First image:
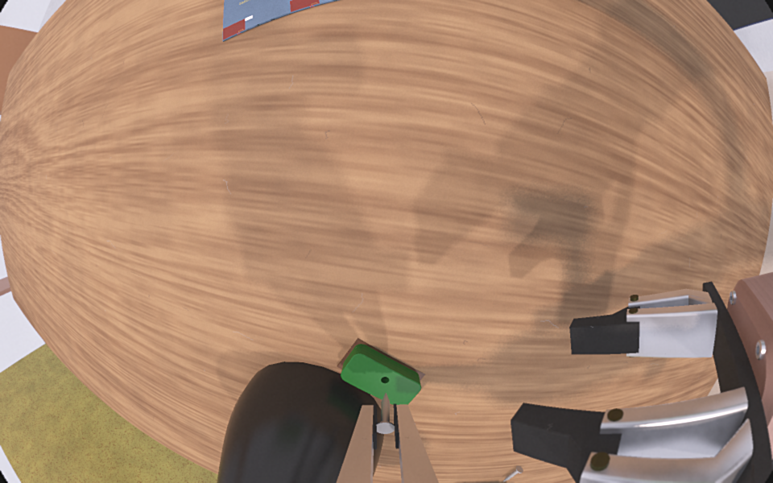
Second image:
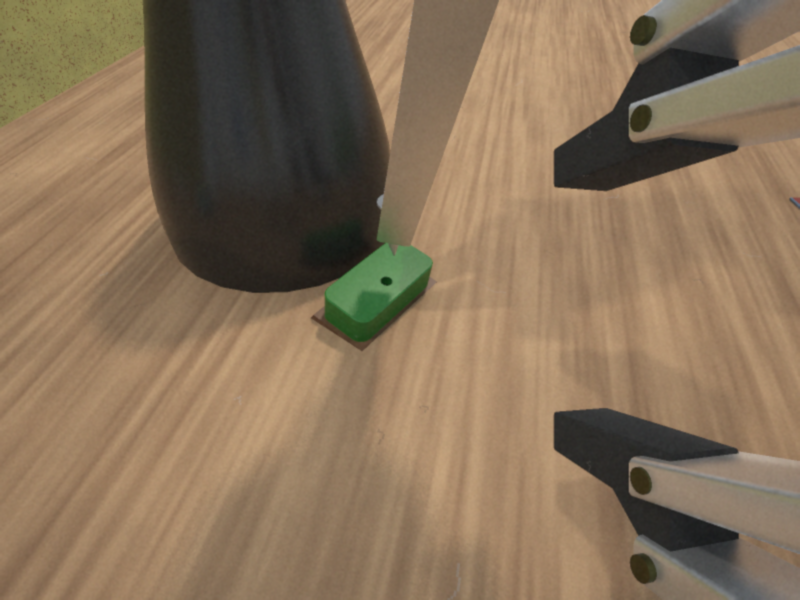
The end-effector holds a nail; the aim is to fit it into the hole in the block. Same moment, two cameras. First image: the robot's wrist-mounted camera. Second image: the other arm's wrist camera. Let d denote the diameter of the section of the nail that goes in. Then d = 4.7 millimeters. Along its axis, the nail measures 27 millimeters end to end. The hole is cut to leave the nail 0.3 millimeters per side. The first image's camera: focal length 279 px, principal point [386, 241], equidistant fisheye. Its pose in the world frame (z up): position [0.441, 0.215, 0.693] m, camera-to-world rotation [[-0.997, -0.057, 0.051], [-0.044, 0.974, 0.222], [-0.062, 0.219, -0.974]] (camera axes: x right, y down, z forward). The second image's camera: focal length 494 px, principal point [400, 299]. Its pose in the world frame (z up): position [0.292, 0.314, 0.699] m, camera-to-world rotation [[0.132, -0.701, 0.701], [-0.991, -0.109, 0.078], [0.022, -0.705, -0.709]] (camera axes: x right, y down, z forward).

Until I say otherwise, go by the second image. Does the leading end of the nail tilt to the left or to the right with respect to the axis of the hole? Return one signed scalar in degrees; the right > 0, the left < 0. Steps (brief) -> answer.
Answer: Leading end at [394, 255]
10 mm back along its center line: [393, 236]
If it were straight, that would be at [397, 237]
The difference has a component of 4.0 px to the left
At about 2.58 px/mm, that's 4.0 / 2.58 = 1.6 mm
Its tail end leans asin(1.6 / 10) = 9° that way, so its leading end points to the right
Answer: 9
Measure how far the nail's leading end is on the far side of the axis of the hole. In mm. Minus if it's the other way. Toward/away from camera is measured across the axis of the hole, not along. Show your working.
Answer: The second image: leading end at [394, 255], hole at [386, 281]
The first image: leading end at [385, 393], hole at [385, 380]
Let g be the gap along the axis, d the offset away from the second image's camera, and s the offset to the right in the second image
s ≈ 1.5 mm
In the second image it looks 10.7 mm out along the axis: 0.68 g + 0.74 d = 10.7
In the first image it looks 0.4 mm across the axis (right is positive): -1.0 d + 0.01 s = 0.4
Solving: g = 16.2 mm, d = -0.4 mm
Answer: -0.4
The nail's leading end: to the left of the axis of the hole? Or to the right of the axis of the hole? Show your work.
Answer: Leading end at [394, 255], hole at [386, 281]
Gap along the axis ≈ 16.2 mm
Pushed straight in, it lands at [389, 282]
Its miss has a component of 3.4 px to the right
Scale that way ≈ 2.34 px/mm
Offset = 3.4 / 2.34 = 1.5 mm
Answer: right
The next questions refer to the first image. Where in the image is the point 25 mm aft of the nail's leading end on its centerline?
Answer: [384, 426]
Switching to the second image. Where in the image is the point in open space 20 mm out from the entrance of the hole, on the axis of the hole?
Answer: [391, 247]
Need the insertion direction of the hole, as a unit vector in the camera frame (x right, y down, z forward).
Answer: [-0.12, 0.64, 0.76]
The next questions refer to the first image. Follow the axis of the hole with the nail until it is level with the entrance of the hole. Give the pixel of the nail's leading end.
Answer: [385, 378]
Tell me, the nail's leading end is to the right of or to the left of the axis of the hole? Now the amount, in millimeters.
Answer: right, 0.4 mm
